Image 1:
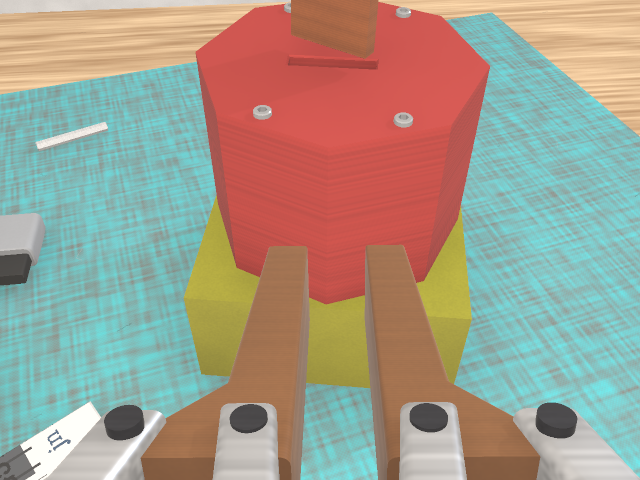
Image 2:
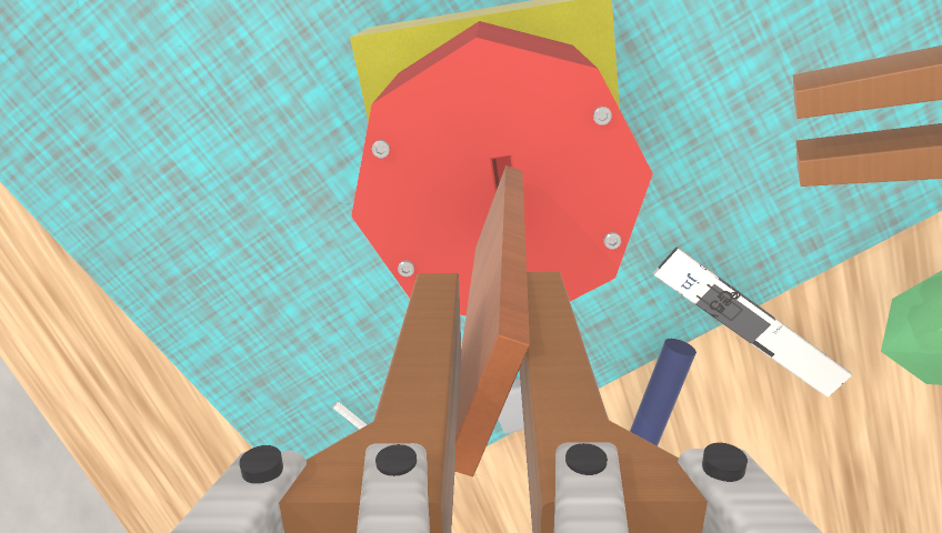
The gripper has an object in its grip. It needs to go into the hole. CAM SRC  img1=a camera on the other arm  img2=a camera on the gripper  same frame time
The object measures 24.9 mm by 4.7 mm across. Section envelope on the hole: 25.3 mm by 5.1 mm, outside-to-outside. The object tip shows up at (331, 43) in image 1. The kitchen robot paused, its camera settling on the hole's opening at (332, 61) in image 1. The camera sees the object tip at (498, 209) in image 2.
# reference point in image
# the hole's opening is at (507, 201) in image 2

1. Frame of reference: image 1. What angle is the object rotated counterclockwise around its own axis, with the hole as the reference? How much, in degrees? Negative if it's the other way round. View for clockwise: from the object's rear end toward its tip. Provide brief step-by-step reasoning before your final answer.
Across its tip, its midline runs from (295, 32) to (369, 56)
Matched to the hole, that would run from (288, 41) to (375, 46)
So it's rolled about 28° clockwise
Answer: -28

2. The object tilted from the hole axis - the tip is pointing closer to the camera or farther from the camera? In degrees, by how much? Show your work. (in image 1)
If it were straight, the object would be seen about 62° from end-on
It's seen about 64° from end-on
Its rear end leans 64 - 62 = 2° farther from the camera, so its tip points closer to the camera
Answer: 2° closer

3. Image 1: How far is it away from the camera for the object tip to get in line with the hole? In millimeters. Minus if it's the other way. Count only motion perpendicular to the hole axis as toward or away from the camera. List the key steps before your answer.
Image 1: tip at (331, 43), hole at (332, 61)
Image 2: tip at (498, 209), hole at (507, 201)
Let g be the gap along the axis, d the offset away from image 1's camera, and s the offset to the right in image 1
s ≈ -0.3 mm
In image 1 it looks 4.9 mm out along the axis: 0.87 g + 0.49 d = 4.9
In image 2 it looks -2.6 mm across the axis (right is positive): -0.99 d - 0.13 s = -2.6
Solving: g = 4.1 mm, d = 2.7 mm
Answer: -2.7

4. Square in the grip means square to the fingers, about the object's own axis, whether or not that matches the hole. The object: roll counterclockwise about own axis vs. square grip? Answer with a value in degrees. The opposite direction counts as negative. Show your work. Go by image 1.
Across its tip, its midline runs from (295, 32) to (369, 56)
Square in the fingers, that would run from (289, 38) to (374, 49)
So it's rolled about 20° clockwise
Answer: -20
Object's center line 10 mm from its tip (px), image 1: (333, 9)
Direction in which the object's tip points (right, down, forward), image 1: [-0.02, 0.73, 0.69]
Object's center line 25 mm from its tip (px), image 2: (496, 241)
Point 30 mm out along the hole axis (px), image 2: (510, 240)
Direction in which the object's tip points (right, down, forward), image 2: [0.06, -0.38, 0.92]
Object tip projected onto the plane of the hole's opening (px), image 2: (498, 204)
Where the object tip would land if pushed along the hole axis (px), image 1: (331, 57)

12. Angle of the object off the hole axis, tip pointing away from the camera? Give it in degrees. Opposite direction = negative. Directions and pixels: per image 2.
1
